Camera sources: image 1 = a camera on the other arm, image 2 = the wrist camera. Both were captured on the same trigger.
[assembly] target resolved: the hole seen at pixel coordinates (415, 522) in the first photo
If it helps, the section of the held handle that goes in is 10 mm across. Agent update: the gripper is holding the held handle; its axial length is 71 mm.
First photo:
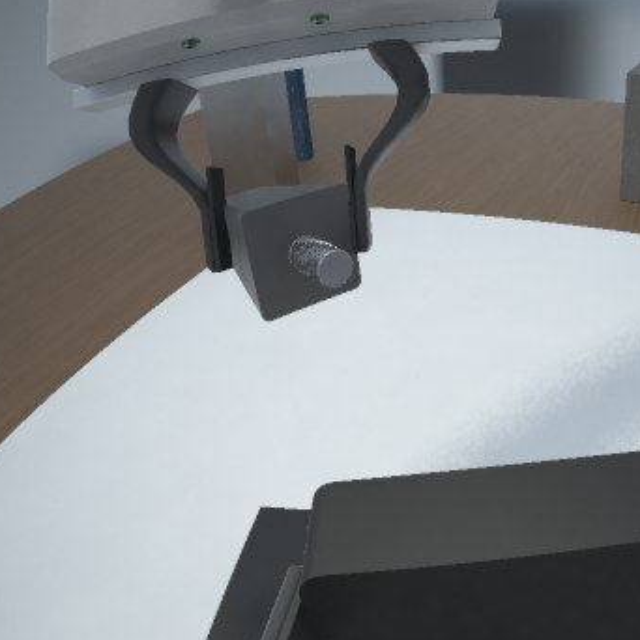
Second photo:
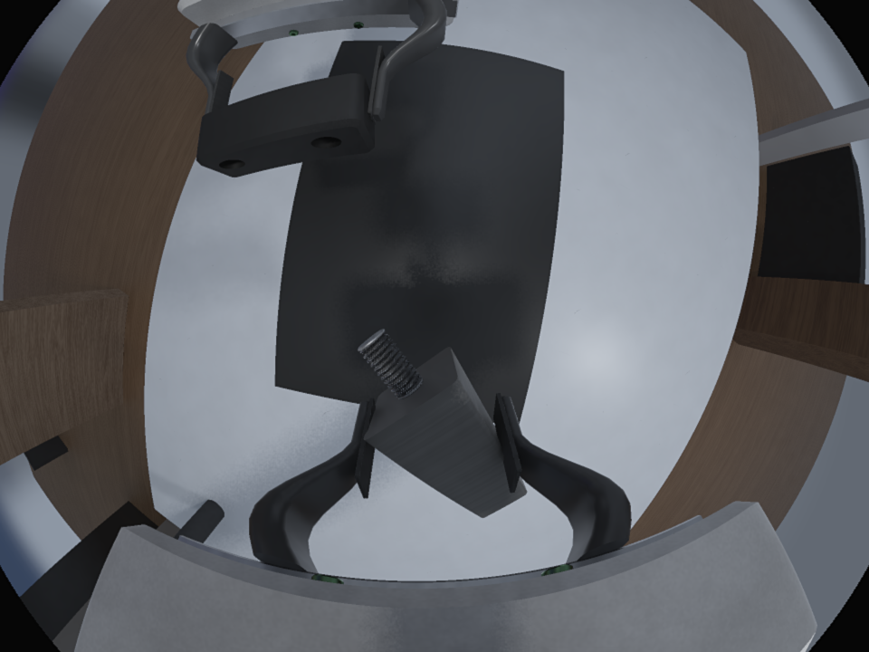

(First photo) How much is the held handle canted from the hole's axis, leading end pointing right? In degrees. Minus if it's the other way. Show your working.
Leading end at (335, 269)
50 mm back along its center line: (265, 231)
If it were straight, that would be at (357, 208)
The difference has a component of 85.0 px left
At about 3.17 px/mm, that's 85.0 / 3.17 = 26.8 mm
Its back end leans asin(26.8 / 50) = 32° that way, so its leading end points right
Answer: 32
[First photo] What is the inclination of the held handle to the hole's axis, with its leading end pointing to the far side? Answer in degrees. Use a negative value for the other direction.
-11
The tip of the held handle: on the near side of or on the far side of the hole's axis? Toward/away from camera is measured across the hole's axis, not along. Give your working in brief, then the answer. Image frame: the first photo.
The first photo: leading end at (335, 269), hole at (415, 522)
The second photo: leading end at (370, 338), hole at (326, 142)
Let g be the gap along the axis, d the offset away from the first photo's camera, and s the offset to the right in the first photo
s ≈ -22.4 mm
In the first photo it looks 59.7 mm out along the axis: 0.71 g - 0.7 d - 0.1 s = 59.7
In the second photo it looks 52.1 mm out along the axis: 0.92 g + 0.33 d + 0.23 s = 52.1
Solving: g = 67.2 mm, d = -13.9 mm
Answer: near side
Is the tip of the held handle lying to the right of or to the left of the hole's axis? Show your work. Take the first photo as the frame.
Leading end at (335, 269), hole at (415, 522)
Gap along the axis ≈ 67.3 mm
Pushed straight in, it lands at (284, 441)
Its miss has a component of 138.9 px left
Scale that way ≈ 6.21 px/mm
Offset = 138.9 / 6.21 = 22.4 mm
Answer: left
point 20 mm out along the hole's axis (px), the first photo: (414, 448)
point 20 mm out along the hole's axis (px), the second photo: (325, 194)
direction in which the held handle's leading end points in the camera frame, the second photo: [-0.59, -0.79, -0.18]
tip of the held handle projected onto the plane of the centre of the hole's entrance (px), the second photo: (363, 111)
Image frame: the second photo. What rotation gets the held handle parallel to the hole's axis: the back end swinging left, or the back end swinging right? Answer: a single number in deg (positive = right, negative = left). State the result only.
-33
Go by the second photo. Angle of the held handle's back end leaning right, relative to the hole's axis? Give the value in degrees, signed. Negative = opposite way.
33
